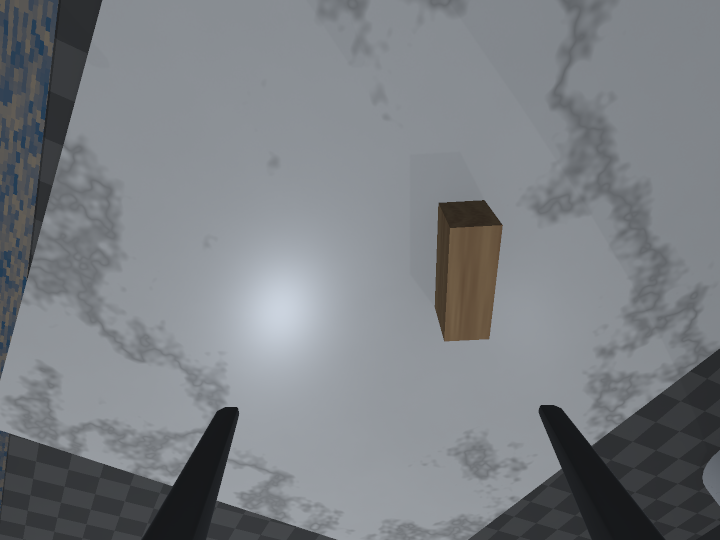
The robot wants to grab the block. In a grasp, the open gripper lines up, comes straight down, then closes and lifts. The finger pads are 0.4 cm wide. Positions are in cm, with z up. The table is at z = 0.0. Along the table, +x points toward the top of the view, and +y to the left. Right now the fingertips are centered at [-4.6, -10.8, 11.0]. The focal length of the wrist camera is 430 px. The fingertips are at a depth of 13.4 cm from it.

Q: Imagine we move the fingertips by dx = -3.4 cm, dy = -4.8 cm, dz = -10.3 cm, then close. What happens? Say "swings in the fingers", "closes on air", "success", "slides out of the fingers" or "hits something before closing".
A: success
